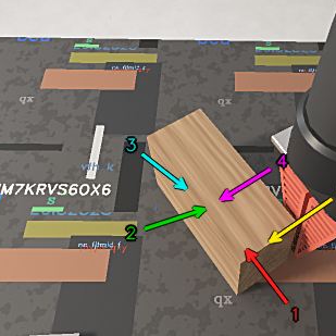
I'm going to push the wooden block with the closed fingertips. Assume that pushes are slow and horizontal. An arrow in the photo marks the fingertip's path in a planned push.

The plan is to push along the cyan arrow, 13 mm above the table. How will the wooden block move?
It slides along with almost no turn.
